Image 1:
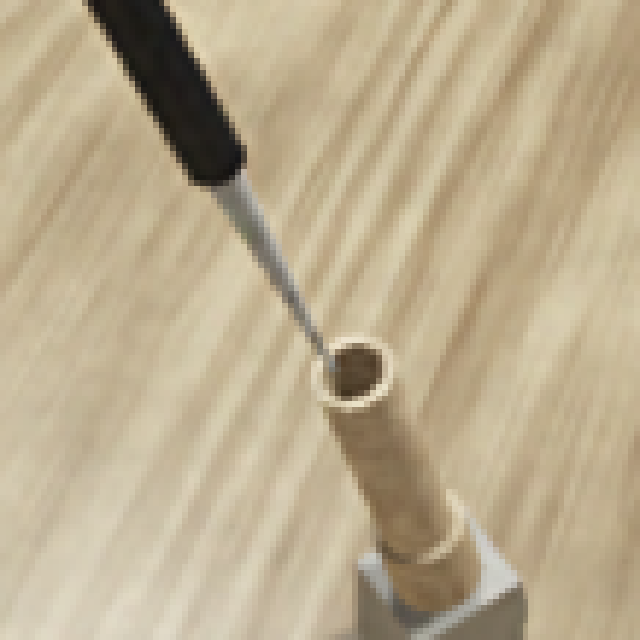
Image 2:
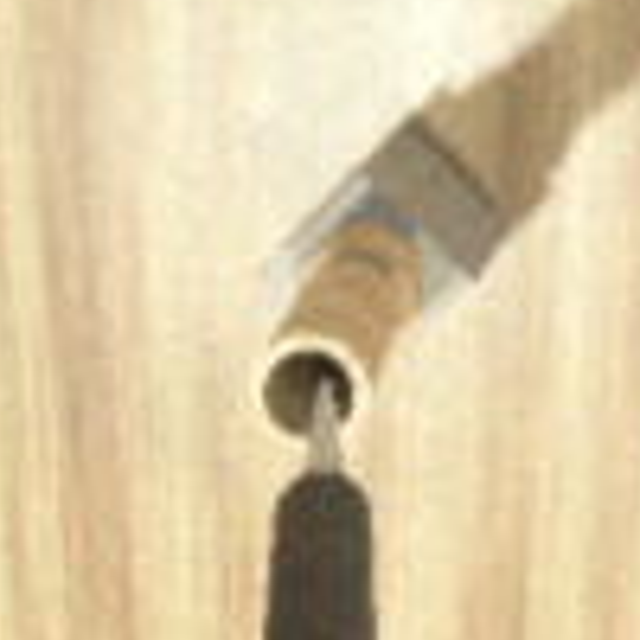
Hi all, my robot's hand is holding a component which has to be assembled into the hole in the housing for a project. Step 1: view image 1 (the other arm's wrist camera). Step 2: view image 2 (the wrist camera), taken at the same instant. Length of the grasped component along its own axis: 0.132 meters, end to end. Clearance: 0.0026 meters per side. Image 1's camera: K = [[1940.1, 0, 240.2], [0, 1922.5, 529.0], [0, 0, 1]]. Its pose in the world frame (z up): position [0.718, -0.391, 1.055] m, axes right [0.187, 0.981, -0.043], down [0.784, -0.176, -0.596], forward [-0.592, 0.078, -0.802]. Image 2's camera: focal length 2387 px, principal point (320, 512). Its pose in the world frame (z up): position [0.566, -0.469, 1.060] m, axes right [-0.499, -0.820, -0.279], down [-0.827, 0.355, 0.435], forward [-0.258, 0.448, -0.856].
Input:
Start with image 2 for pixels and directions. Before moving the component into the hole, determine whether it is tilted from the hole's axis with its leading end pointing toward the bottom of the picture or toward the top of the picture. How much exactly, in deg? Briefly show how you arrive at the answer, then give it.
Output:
Leading end at (325, 385)
50 mm back along its center line: (323, 502)
If it were straight, that would be at (276, 490)
The difference has a component of 10.6 px toward the bottom of the picture
At about 9.5 px/mm, that's 10.6 / 9.5 = 1.1 mm
Its rear end leans asin(1.1 / 50) = 1° that way, so its leading end points toward the top of the picture
Final answer: 1 degree up
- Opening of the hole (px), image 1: (352, 371)
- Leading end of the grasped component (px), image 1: (333, 371)
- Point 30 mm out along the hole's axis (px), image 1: (310, 271)
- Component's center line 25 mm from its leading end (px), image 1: (284, 284)
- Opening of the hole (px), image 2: (308, 394)
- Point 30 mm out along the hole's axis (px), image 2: (280, 453)
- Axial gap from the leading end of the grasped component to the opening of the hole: 2.8 mm
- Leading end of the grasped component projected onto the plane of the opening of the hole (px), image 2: (328, 380)
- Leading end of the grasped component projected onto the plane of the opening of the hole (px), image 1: (337, 379)

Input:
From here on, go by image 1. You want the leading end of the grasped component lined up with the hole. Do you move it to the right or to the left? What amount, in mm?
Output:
3.0 mm right

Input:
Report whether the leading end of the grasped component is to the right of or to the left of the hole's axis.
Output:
Left
